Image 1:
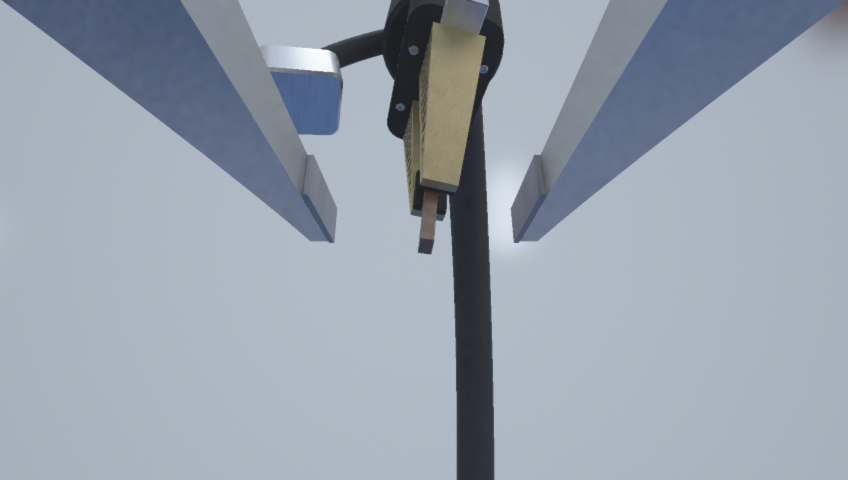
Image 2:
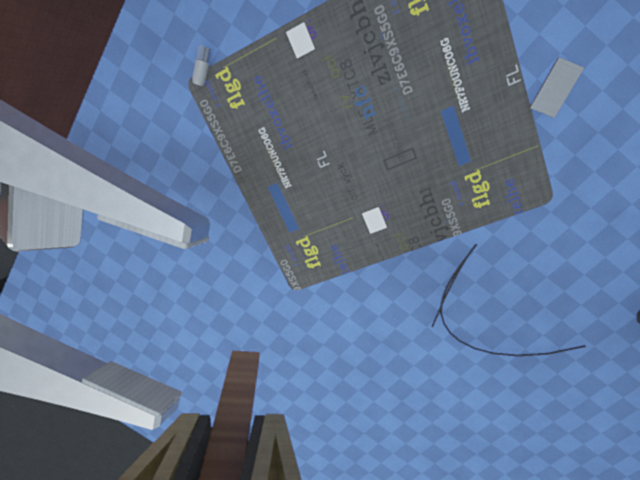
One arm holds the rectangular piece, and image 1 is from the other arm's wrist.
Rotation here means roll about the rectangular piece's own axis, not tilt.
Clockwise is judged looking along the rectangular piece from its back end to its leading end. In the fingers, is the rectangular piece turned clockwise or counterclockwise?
Clockwise
